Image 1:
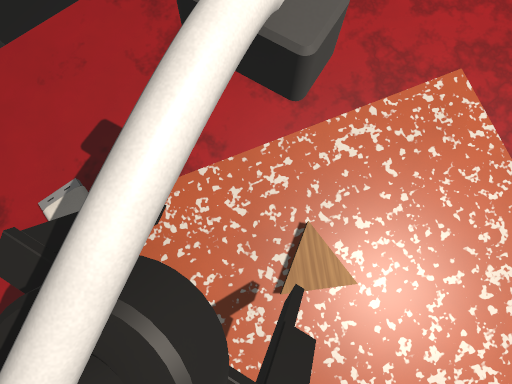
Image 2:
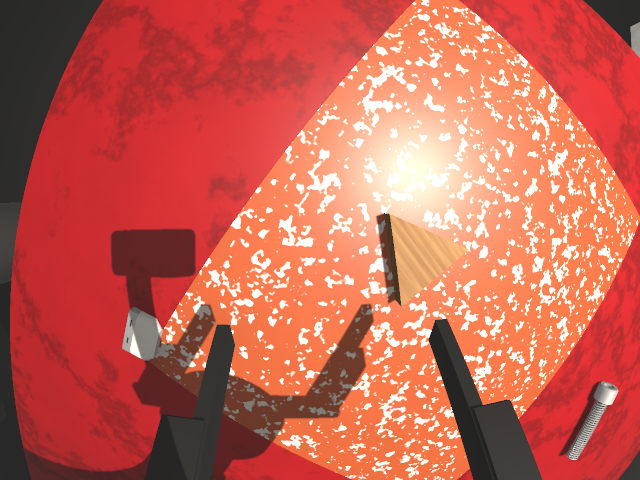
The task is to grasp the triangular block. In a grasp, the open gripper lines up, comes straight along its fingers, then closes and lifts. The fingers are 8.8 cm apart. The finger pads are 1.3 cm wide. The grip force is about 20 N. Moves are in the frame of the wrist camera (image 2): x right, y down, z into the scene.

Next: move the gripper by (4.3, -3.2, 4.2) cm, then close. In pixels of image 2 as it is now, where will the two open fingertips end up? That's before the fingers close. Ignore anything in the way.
(329, 255) and (475, 252)

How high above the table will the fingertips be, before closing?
1.6 cm

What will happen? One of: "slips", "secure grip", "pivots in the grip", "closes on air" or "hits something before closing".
slips

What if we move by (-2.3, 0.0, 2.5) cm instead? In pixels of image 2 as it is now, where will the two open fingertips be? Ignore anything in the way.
(203, 318) and (373, 317)

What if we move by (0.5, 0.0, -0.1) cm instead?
(242, 335) and (441, 328)
